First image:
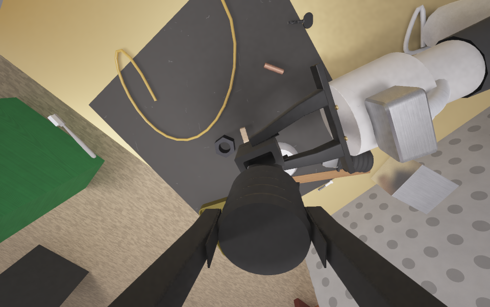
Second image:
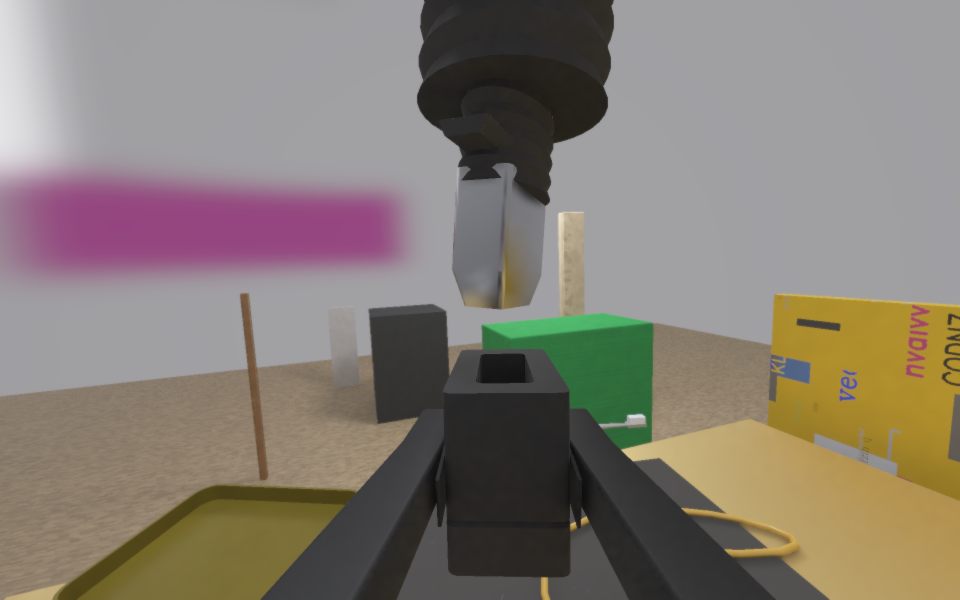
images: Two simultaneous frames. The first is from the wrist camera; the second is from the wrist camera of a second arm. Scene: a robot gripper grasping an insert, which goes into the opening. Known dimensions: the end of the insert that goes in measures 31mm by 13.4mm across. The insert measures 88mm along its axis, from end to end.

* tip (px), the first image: (265, 168)
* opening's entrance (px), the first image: (259, 162)
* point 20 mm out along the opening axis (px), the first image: (259, 171)
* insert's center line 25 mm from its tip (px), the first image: (265, 181)
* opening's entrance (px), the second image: (503, 366)
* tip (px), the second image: (499, 305)
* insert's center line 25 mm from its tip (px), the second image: (505, 207)
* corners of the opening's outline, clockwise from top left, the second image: (481, 353), (524, 353), (535, 383), (475, 383)
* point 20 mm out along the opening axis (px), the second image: (502, 294)
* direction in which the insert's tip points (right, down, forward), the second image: [-0.05, 1.00, 0.06]
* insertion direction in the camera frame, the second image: [0.02, 1.00, 0.07]
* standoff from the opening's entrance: 17.4 mm
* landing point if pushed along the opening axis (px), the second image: (501, 371)
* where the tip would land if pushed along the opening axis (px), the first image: (265, 161)

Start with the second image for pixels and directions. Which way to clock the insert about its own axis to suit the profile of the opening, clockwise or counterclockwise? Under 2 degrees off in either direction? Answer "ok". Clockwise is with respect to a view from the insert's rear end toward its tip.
counterclockwise

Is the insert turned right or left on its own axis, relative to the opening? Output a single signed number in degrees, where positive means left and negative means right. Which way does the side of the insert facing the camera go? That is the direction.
22

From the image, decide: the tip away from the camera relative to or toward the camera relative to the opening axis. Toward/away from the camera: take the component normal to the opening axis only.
toward

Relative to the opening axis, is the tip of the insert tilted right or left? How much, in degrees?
4 degrees left

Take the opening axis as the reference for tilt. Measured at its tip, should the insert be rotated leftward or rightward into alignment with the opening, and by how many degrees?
Rightward, 4°

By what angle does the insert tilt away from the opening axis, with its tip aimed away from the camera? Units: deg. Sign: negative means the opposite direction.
-1

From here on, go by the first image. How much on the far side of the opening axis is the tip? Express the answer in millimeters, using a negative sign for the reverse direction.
-1.5

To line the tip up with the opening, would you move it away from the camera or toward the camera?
away
